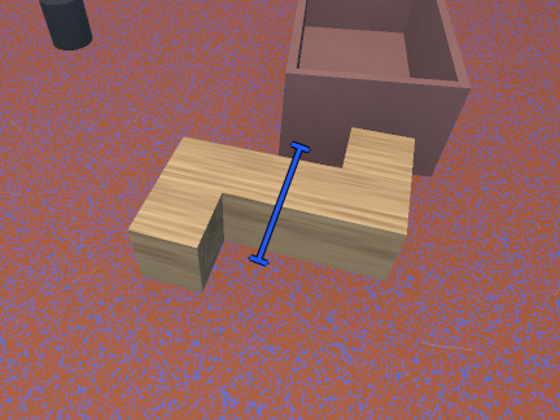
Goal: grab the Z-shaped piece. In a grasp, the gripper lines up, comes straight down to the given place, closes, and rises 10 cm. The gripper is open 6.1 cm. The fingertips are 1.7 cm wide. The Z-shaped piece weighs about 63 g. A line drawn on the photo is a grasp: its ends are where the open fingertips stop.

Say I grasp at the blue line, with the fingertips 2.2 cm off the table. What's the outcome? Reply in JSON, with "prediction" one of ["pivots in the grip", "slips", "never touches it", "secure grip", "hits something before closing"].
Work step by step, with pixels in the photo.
Open fingertips: (258, 260) and (300, 147)
Way in: clear.
The fingers overlap it by 0.7 cm from their tips.
Width at the pads: 2.5 cm
Once gripped, the pads press on it head-on.
Weight: about 63 g
Center of mass: (280, 206), 0.0 cm horizontally from the middle of where it's gripped
The pads can hold that.
Answer: {"prediction": "secure grip"}
